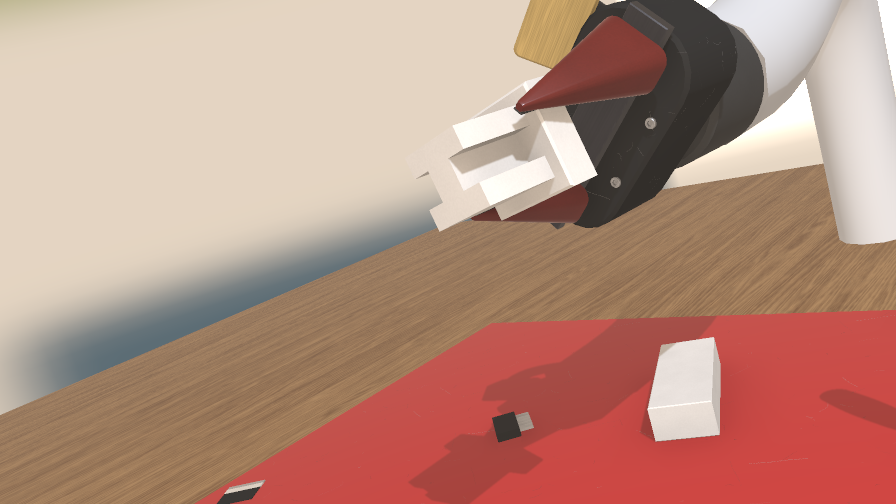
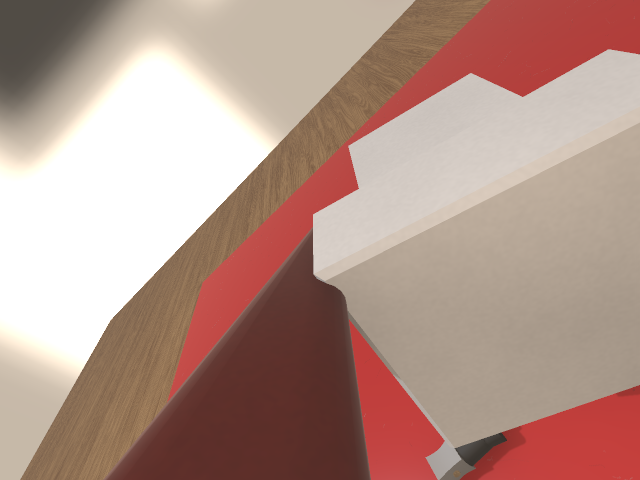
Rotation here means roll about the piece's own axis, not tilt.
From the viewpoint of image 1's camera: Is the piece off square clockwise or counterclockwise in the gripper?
clockwise

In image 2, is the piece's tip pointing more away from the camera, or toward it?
away
